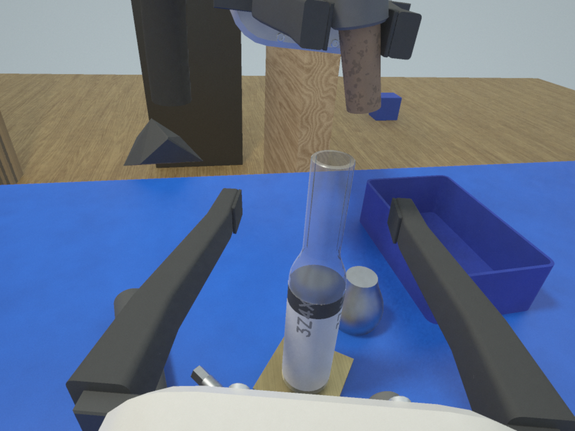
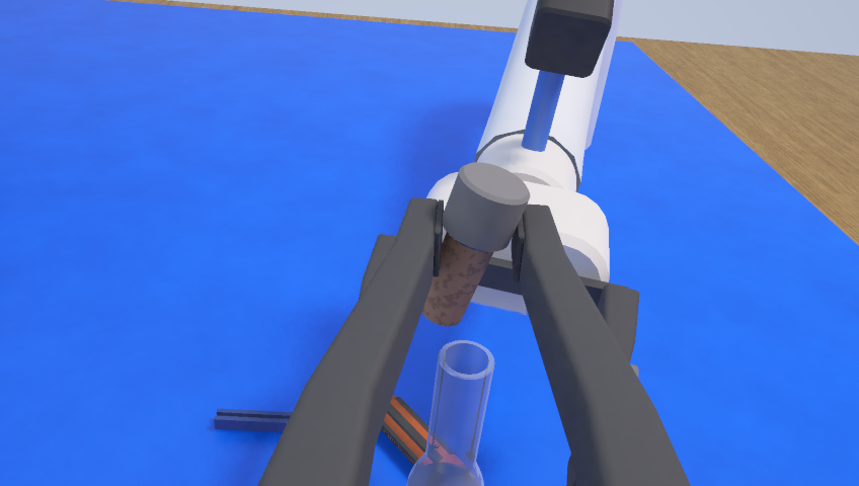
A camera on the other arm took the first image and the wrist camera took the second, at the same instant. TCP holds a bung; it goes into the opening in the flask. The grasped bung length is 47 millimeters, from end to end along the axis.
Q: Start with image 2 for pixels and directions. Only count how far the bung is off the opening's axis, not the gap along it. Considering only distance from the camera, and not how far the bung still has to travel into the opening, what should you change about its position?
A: Move it farther from the camera

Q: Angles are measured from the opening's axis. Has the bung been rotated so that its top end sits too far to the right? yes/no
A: yes

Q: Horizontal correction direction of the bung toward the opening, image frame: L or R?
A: R

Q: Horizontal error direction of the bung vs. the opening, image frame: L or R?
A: L
